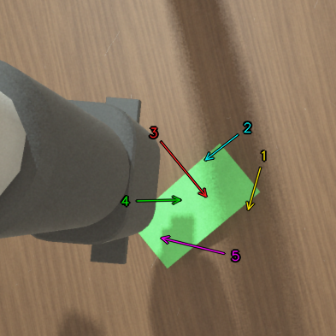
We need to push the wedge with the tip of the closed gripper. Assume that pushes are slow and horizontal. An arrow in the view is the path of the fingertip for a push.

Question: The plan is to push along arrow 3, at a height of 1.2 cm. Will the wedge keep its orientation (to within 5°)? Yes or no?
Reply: Yes
